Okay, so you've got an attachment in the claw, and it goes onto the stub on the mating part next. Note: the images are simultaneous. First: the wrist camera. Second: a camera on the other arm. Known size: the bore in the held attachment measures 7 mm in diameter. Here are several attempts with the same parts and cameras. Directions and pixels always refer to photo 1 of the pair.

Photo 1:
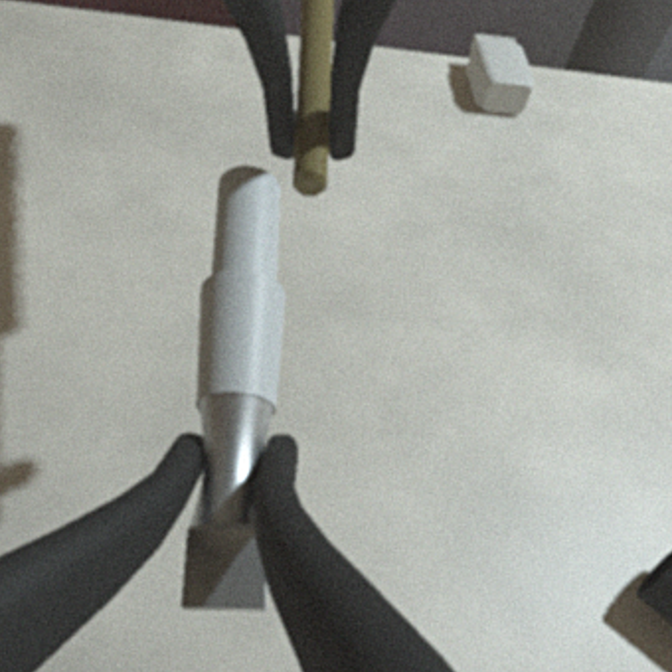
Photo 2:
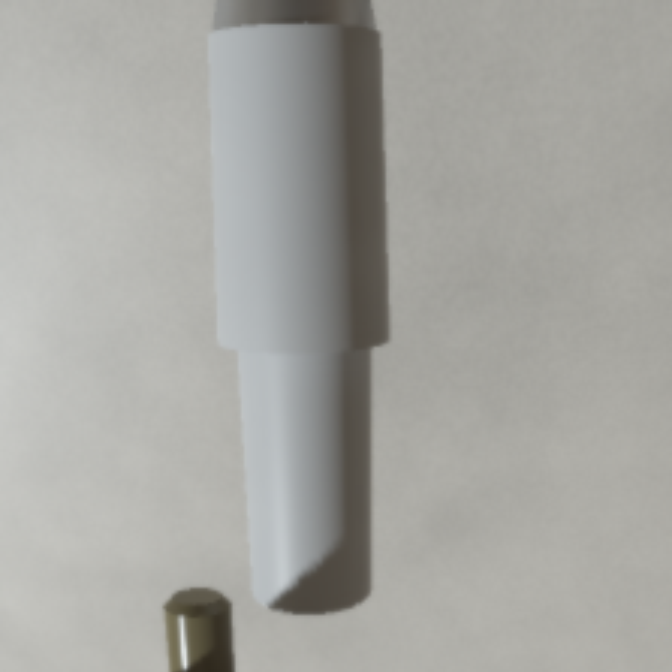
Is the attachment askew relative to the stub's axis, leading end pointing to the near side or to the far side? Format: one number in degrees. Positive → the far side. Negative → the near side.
1
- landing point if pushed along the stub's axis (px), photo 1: (249, 186)
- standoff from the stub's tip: 0.0003 m

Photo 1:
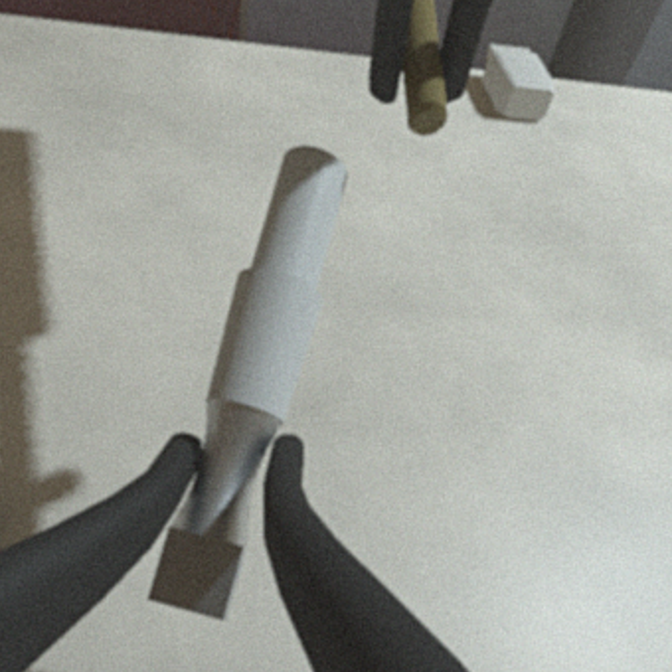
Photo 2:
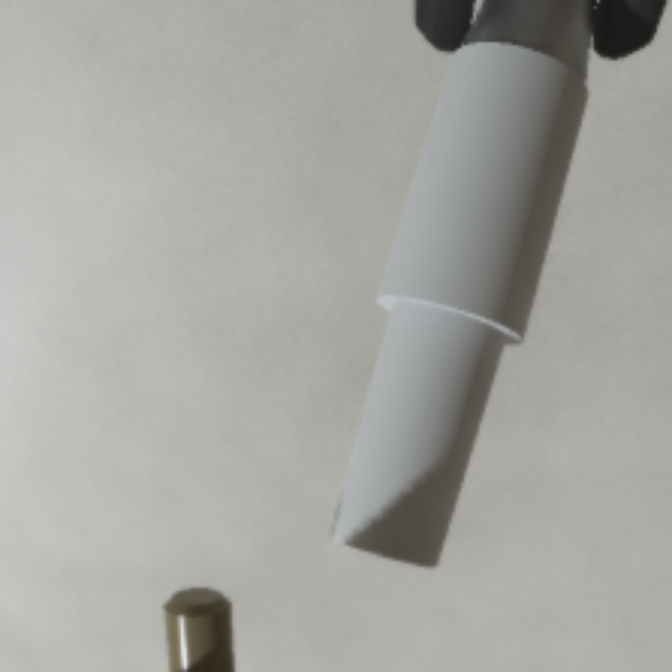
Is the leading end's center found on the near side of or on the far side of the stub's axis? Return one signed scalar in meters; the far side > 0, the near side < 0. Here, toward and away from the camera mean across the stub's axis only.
0.0042
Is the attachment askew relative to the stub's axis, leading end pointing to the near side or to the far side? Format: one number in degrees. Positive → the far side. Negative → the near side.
-11
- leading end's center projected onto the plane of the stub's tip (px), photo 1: (315, 157)
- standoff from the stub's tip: 0.0020 m

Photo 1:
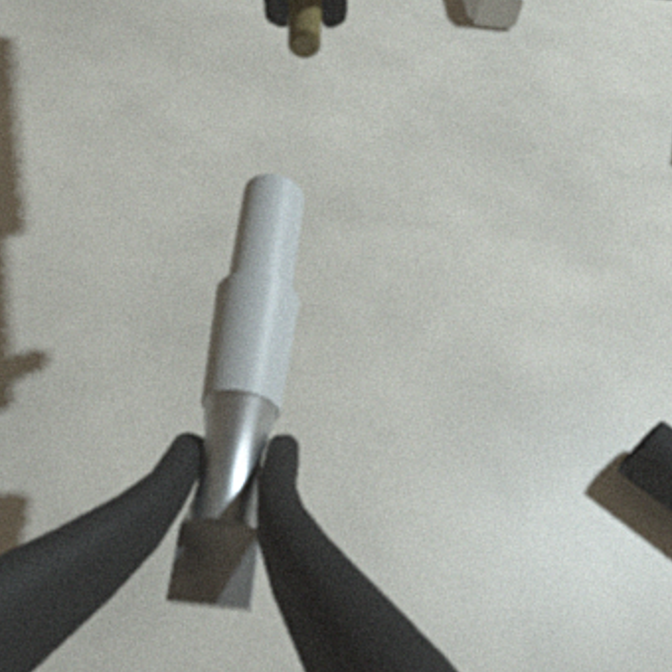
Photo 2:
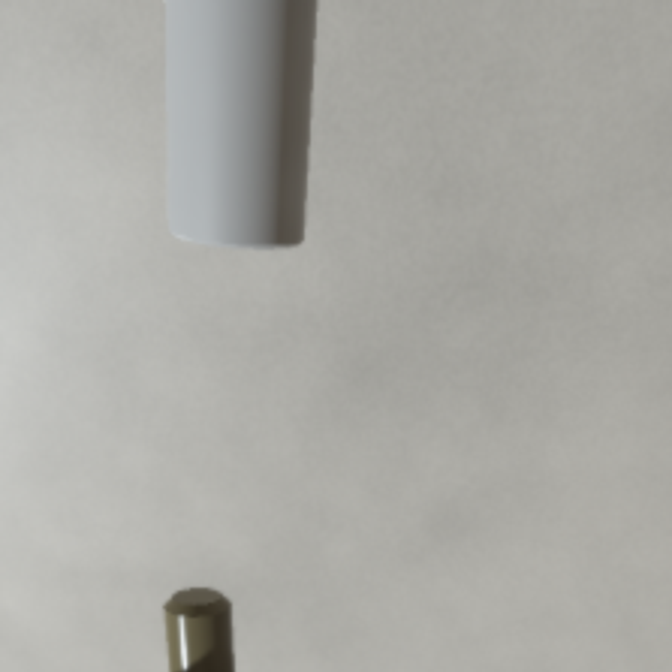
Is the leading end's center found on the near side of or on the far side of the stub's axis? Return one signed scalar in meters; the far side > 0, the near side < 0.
0.0035
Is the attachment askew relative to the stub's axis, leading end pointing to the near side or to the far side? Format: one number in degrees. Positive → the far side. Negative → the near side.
6
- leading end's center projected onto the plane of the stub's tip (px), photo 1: (278, 61)
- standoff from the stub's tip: 0.0305 m
